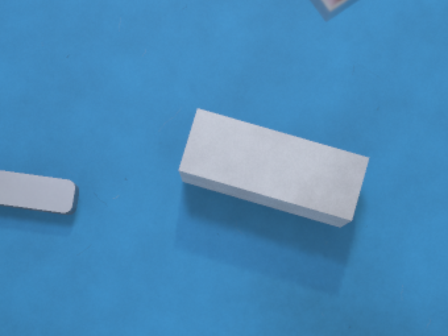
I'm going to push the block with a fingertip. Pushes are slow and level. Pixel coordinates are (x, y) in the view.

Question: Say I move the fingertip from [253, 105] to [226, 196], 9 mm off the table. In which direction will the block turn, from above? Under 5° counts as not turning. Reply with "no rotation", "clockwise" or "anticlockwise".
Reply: anticlockwise
